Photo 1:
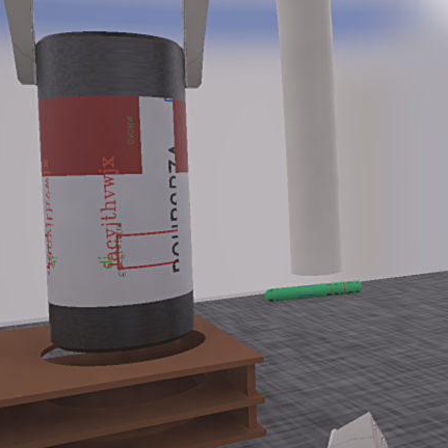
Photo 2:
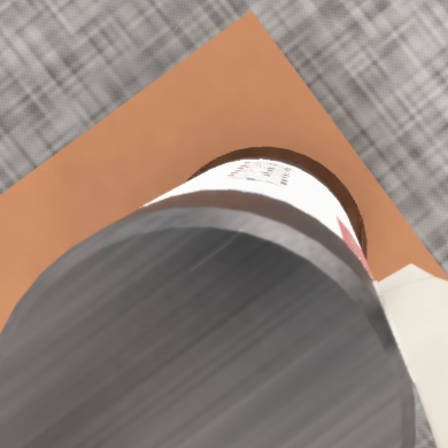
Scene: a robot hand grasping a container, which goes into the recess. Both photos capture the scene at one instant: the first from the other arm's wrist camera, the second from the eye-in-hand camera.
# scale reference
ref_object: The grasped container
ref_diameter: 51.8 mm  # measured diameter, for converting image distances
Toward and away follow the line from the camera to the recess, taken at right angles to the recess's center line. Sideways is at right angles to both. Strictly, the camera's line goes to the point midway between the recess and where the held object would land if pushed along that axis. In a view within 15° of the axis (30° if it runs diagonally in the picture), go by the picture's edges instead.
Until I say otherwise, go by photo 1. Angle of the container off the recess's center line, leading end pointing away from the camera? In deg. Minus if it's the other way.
0
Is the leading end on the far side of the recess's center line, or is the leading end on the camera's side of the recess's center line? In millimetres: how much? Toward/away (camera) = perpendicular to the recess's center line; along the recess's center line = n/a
far side, 1 mm
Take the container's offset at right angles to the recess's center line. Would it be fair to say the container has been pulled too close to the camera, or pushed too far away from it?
pushed
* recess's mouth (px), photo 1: [126, 344]
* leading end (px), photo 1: [125, 336]
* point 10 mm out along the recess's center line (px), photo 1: [125, 318]
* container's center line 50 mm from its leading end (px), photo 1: [119, 206]
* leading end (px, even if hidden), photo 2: [260, 248]
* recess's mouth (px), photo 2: [263, 250]
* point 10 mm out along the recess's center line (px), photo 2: [261, 257]
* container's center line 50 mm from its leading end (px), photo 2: [243, 294]
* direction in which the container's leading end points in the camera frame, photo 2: [0.00, -0.01, 1.00]
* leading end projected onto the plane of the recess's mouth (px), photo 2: [260, 246]
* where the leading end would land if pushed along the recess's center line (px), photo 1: [125, 343]
